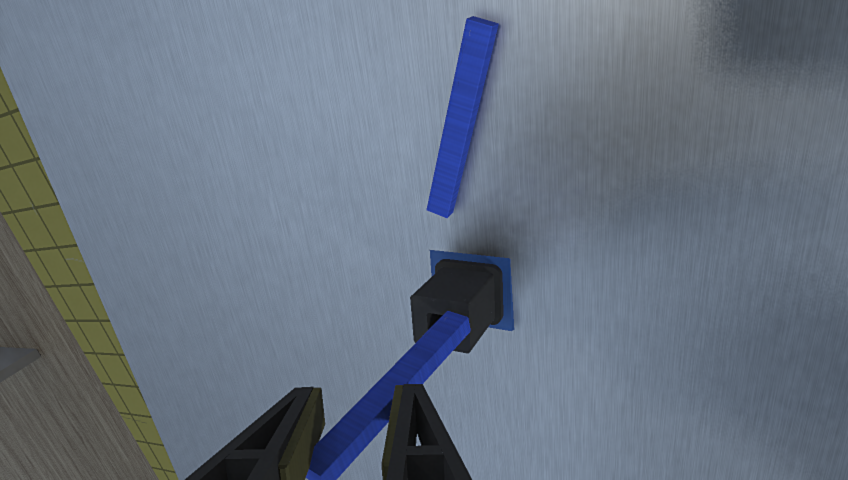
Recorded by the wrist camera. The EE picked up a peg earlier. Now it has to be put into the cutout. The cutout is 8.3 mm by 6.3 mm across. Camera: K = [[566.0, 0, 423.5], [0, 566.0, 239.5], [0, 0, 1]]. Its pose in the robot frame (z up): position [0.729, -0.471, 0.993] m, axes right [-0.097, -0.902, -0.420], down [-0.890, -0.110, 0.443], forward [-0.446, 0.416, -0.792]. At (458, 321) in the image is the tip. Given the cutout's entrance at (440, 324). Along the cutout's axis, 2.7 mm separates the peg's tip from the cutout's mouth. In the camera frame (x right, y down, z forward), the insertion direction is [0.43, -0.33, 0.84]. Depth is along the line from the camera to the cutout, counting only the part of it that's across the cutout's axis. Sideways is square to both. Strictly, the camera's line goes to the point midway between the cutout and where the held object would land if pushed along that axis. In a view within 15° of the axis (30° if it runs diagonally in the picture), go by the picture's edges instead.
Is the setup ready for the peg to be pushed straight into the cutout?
Not yet. Swing the peg's rear end 2° to the right and 18° nearer to the camera, pivoting on its tip. Move the peg 3.5 mm to the left and 7.3 mm further from the camera. Then guide it straight in.

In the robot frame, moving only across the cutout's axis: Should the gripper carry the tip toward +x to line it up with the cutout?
No

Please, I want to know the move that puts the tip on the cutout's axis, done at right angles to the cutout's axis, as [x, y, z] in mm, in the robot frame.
[-3.8, 7.1, 0.4]

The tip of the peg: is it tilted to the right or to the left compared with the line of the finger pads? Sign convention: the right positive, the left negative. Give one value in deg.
36

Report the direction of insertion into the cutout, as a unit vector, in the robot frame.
[-0.12, 0.00, -0.99]

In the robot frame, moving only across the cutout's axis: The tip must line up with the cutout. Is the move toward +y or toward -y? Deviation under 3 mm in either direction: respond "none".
+y
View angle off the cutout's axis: 38°
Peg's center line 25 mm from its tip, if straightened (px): (419, 367)
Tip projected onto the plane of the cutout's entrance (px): (462, 316)
